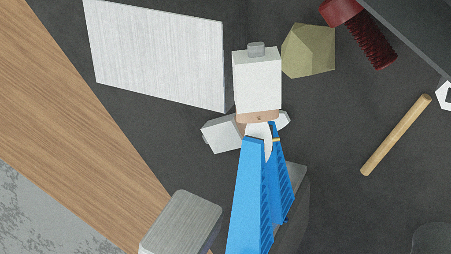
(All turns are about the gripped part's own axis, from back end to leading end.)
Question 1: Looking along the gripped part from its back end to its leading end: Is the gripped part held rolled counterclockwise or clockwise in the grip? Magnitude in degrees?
clockwise, 31°
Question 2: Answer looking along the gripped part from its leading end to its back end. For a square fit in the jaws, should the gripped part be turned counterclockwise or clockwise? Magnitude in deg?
clockwise, 31°
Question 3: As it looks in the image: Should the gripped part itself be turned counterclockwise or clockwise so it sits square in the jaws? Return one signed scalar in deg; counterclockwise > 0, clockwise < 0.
-31
